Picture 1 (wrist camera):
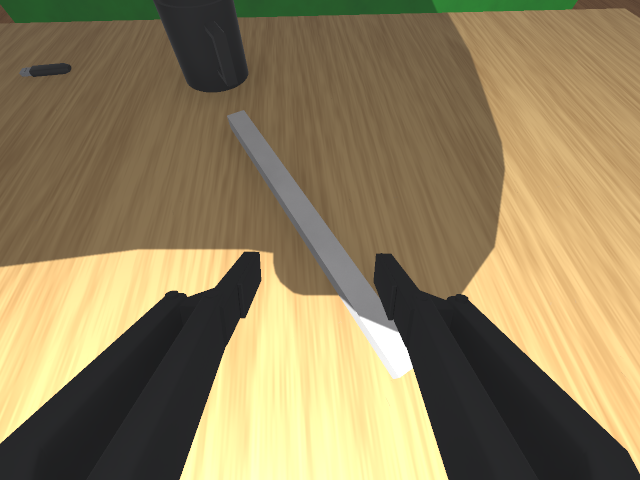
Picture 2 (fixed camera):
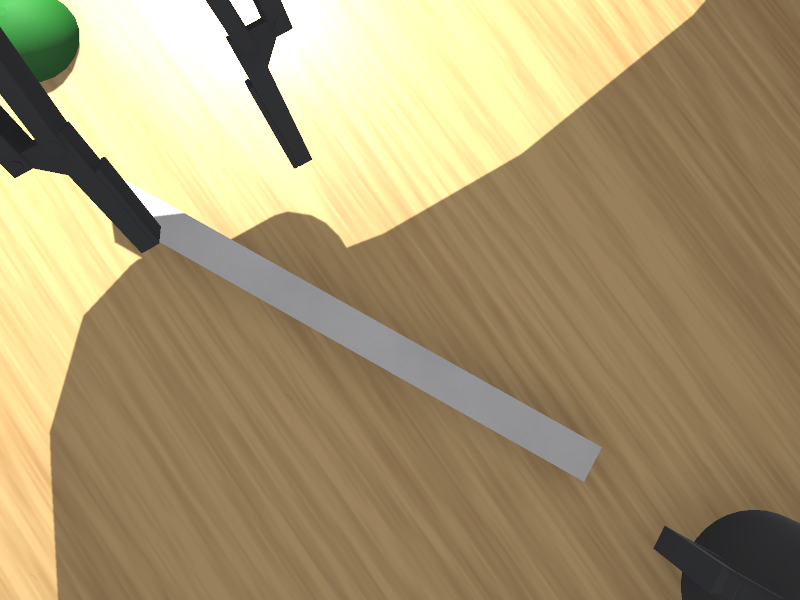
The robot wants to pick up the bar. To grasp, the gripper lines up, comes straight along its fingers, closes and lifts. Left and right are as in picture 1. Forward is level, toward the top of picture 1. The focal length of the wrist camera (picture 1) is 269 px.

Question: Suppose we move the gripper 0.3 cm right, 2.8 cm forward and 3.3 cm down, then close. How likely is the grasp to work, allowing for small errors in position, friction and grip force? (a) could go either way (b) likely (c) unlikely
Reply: c

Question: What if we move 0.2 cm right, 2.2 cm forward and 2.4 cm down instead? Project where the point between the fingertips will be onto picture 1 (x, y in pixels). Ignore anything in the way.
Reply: (319, 252)

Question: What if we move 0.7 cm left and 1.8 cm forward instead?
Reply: (305, 240)

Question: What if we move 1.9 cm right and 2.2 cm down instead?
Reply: (347, 281)

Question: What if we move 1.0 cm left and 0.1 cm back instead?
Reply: (299, 267)
